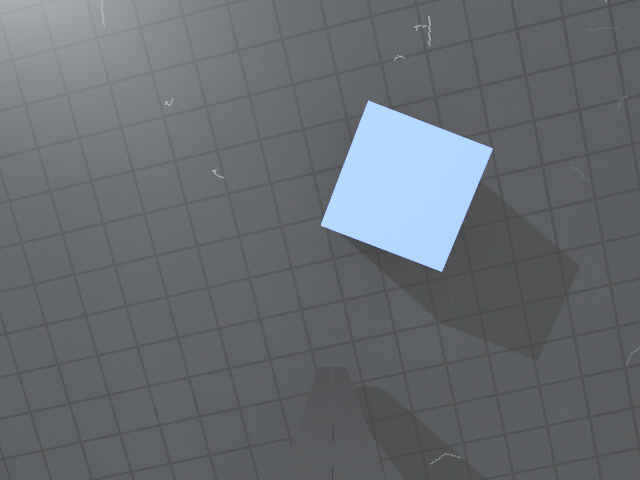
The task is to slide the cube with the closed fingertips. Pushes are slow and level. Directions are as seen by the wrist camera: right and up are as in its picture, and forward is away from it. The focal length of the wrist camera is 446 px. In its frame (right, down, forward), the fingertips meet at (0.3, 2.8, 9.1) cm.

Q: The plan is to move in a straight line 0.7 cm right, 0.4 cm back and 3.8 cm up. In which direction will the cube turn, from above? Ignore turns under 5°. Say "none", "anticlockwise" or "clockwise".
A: clockwise

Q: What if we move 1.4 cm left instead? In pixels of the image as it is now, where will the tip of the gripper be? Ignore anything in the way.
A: (266, 376)

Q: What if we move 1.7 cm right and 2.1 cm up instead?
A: (417, 274)

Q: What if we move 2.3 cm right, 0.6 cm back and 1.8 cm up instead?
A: (454, 289)
